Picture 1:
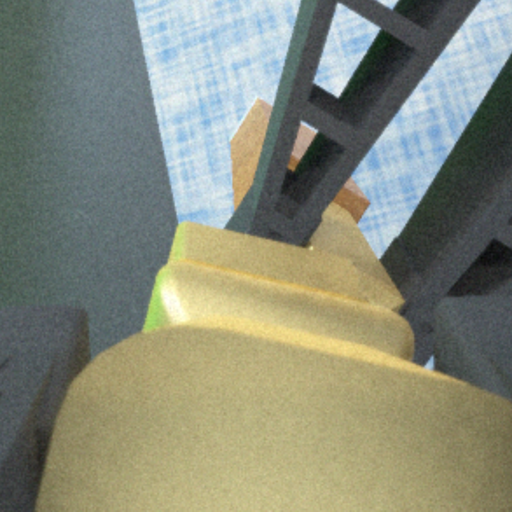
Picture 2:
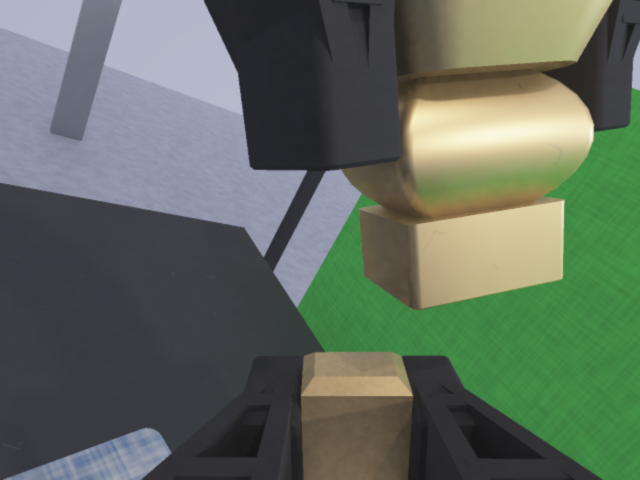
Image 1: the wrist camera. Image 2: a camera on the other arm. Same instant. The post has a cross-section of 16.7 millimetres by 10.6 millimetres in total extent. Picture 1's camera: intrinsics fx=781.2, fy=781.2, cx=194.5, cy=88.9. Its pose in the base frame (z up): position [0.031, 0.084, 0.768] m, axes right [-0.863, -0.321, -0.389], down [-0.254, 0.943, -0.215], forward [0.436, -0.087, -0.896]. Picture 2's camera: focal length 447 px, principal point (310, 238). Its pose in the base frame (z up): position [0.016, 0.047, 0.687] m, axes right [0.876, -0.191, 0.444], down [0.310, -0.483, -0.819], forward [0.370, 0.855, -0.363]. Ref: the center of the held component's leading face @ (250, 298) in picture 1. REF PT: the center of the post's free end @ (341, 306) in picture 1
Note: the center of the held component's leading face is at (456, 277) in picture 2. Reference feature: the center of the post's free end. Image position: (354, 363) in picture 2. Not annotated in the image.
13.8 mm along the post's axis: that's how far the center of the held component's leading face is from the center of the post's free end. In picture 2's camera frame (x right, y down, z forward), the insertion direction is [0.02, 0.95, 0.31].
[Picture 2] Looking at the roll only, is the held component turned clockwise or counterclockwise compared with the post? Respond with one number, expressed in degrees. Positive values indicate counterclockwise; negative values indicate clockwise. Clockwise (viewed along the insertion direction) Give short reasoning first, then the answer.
Across its leading end, its midline runs from (384, 291) to (522, 264)
Matched to the post, that would run from (377, 284) to (535, 271)
So it's rolled about 17° counterclockwise
Final answer: 17
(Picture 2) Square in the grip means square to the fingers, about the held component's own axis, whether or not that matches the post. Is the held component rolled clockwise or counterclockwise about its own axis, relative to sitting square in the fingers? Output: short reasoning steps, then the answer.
Across its leading end, its midline runs from (384, 291) to (522, 264)
Square in the fingers, that would run from (396, 298) to (506, 260)
So it's rolled about 15° clockwise
Final answer: clockwise
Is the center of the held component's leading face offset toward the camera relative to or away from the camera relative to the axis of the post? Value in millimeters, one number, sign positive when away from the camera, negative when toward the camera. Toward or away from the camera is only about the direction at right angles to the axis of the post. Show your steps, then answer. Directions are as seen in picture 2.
Picture 2: leading end at (456, 277), post at (354, 363)
Picture 1: leading end at (250, 298), post at (341, 306)
Let g be the gap along the axis, d the offset away from picture 2's camera, and s the offset to the right in picture 2
s ≈ 14.7 mm
In picture 2 it looks 13.2 mm out along the axis: 0.83 g + 0.56 d - 0.07 s = 13.2
In picture 1 it looks -10.8 mm across the axis (right is positive): -0.9 d - 0.43 s = -10.8
Solving: g = 13.8 mm, d = 5.0 mm
Final answer: 5.0
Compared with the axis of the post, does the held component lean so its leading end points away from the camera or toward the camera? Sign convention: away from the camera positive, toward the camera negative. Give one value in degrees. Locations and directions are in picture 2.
-5
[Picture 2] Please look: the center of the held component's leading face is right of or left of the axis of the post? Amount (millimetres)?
right, 14.7 mm
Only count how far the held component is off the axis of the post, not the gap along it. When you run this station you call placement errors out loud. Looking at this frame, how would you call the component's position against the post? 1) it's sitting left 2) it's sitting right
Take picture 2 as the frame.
2
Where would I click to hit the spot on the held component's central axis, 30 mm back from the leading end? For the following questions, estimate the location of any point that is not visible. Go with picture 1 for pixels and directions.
(268, 453)
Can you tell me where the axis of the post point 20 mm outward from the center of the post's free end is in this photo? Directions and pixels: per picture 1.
(366, 367)
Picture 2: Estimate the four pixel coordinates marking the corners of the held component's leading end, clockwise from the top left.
(361, 276), (486, 252), (567, 279), (413, 312)
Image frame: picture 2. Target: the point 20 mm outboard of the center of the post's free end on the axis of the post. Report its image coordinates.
(356, 244)
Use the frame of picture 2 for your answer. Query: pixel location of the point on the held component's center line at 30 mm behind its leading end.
(449, 70)
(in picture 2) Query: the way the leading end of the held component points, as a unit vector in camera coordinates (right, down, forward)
[0.10, 0.97, 0.21]
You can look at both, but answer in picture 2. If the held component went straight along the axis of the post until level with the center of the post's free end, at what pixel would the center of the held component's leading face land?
(449, 356)
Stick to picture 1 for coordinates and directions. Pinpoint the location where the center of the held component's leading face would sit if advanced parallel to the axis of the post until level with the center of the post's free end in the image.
(247, 265)
